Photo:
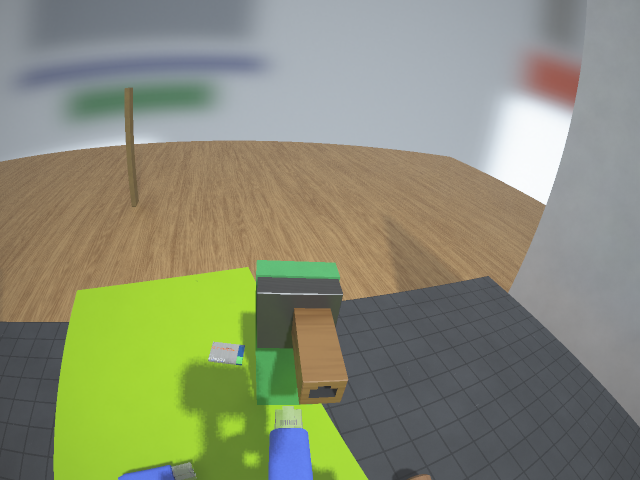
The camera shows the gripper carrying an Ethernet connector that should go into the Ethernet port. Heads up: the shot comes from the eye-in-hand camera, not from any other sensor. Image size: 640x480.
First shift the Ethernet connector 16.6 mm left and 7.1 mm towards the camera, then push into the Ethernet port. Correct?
No. That move goes the wrong way. Tilt the Ethernet connector's tail end 18° away from the camera, pivoting on its tip. Roll it 4° clockwise, as seen from its tail end. Shift the Ethernet connector 16.6 mm right and 7.1 mm towards the camera. Then slide it straight in.
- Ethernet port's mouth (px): (322, 393)
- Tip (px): (288, 414)
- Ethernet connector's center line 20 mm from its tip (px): (289, 446)
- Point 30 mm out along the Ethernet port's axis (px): (333, 453)
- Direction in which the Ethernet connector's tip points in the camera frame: [-0.09, -0.20, 0.98]
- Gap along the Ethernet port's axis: 4.9 mm
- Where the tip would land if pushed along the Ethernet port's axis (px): (287, 405)
